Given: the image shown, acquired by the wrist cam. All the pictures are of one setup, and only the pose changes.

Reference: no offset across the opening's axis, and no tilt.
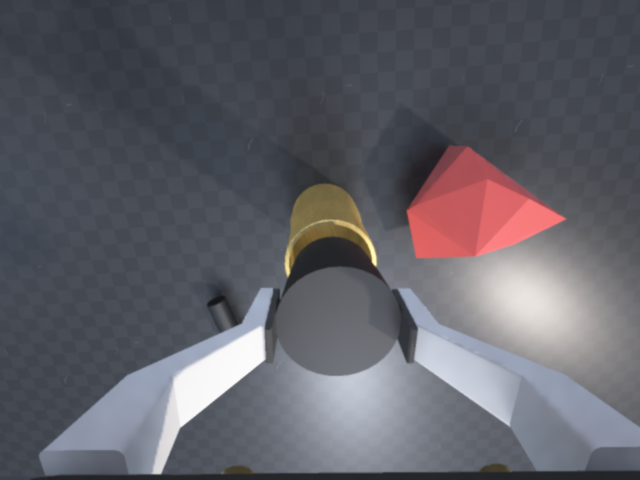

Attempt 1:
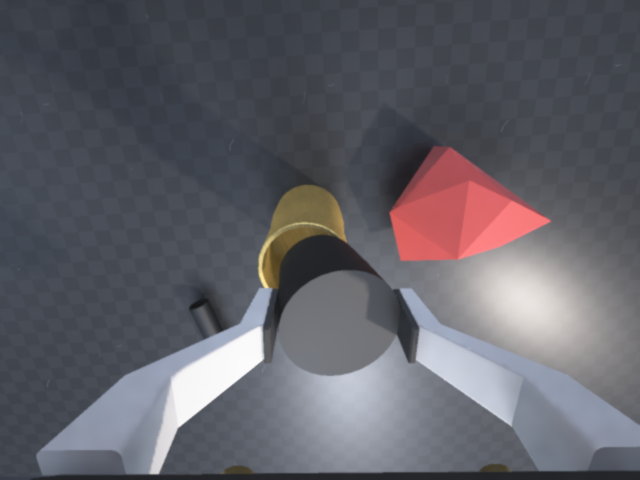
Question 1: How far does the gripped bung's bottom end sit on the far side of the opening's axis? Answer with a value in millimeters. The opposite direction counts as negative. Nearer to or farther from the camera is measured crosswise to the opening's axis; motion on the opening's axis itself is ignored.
-1
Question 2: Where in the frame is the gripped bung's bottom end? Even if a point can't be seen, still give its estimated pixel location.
(319, 272)

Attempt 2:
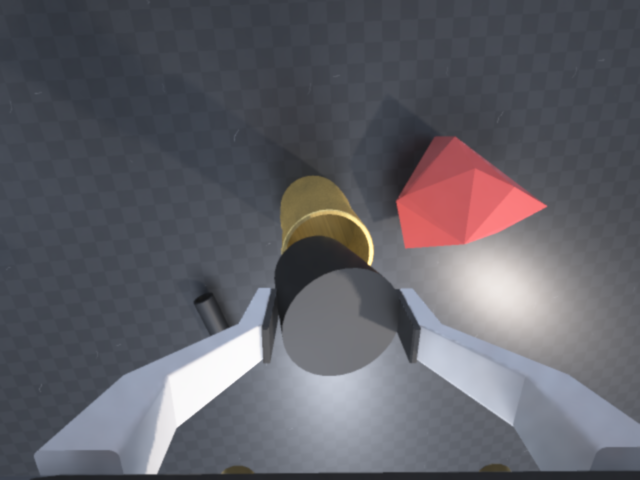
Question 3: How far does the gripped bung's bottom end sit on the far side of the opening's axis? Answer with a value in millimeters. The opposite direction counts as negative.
+2
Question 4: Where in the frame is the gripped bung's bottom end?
(314, 273)

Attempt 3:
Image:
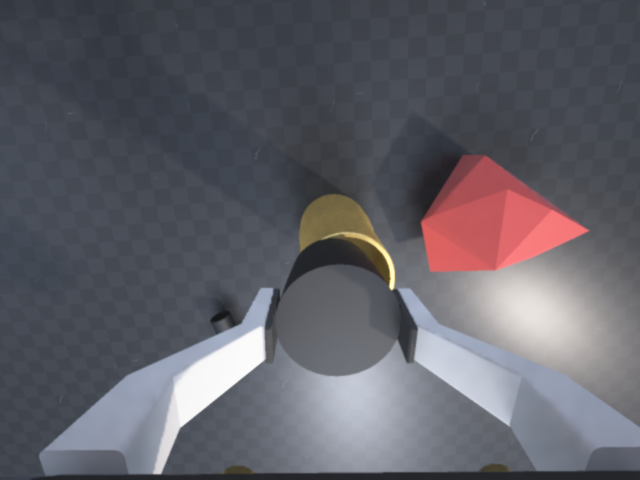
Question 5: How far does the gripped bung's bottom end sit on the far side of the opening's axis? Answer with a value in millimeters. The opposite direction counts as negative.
-3
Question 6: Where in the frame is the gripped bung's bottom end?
(332, 276)

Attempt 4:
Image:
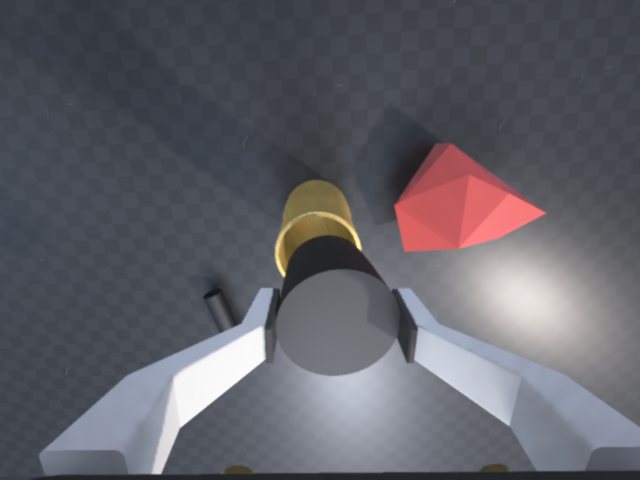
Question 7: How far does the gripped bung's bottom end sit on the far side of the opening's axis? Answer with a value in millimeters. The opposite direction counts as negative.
0
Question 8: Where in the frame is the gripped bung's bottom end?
(326, 273)

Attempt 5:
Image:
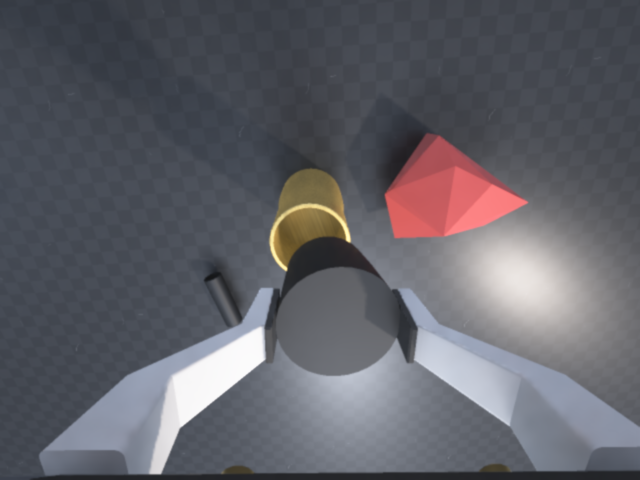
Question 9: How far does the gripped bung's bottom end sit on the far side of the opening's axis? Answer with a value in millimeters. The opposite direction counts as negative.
0
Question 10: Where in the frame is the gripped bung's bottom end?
(326, 274)

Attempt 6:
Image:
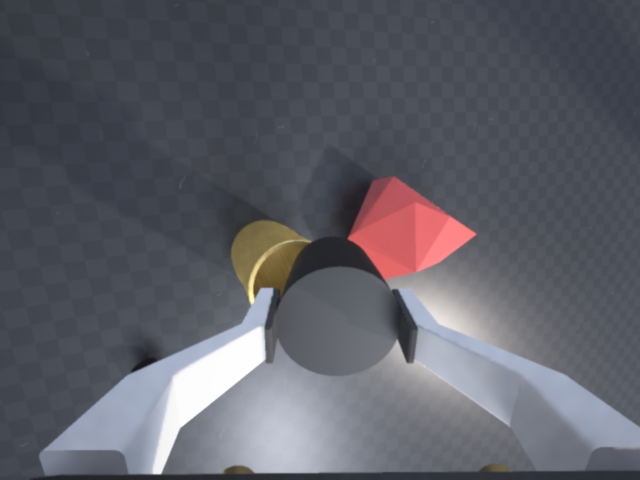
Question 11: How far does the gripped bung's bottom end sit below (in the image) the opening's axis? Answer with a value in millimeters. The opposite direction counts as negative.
-6
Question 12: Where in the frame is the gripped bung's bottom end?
(332, 274)

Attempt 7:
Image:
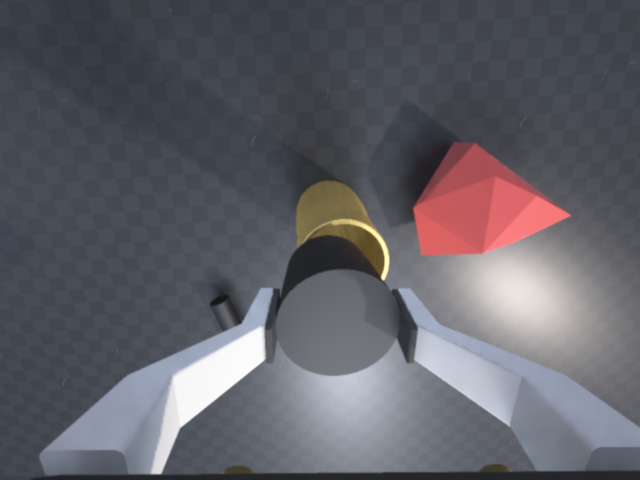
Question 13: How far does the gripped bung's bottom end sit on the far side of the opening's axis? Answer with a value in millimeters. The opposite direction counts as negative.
-2
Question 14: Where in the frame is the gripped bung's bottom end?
(327, 273)
